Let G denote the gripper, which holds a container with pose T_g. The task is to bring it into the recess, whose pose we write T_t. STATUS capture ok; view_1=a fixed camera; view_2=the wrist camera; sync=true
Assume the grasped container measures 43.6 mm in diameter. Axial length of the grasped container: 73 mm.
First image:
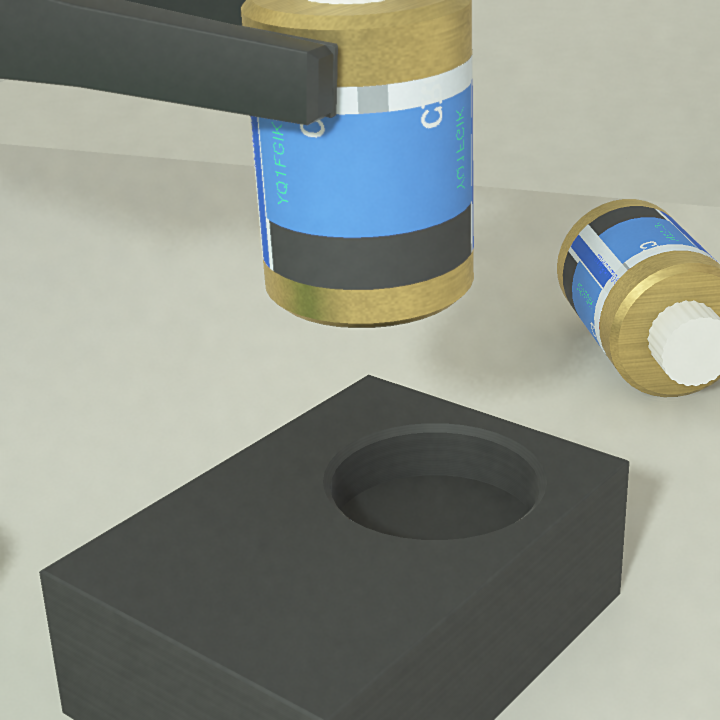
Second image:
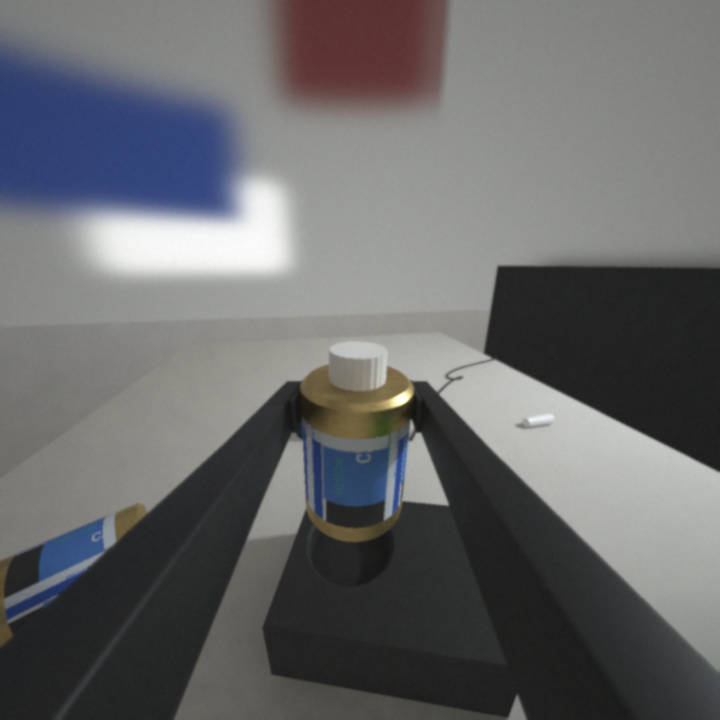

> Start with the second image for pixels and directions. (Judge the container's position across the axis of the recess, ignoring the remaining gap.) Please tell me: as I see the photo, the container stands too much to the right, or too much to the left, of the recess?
Too much to the right

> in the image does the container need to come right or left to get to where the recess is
left

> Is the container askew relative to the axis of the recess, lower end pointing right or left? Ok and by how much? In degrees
Left, 2 deg

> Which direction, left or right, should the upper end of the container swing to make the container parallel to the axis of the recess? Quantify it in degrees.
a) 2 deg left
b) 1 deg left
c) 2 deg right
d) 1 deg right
a

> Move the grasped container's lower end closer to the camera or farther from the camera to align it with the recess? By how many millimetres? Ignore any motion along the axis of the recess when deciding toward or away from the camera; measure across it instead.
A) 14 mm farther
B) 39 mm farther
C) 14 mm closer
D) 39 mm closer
A

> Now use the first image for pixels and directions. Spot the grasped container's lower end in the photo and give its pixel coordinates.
(369, 286)

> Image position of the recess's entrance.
(434, 477)

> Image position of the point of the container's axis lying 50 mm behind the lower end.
(358, 49)

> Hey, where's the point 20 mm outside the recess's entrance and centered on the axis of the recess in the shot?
(434, 397)

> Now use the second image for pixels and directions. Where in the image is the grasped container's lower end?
(353, 499)

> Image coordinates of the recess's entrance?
(350, 539)

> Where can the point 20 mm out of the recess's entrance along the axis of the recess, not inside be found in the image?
(350, 512)

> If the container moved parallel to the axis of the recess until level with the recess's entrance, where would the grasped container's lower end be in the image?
(354, 565)

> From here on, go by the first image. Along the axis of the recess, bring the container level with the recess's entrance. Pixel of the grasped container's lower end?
(374, 466)
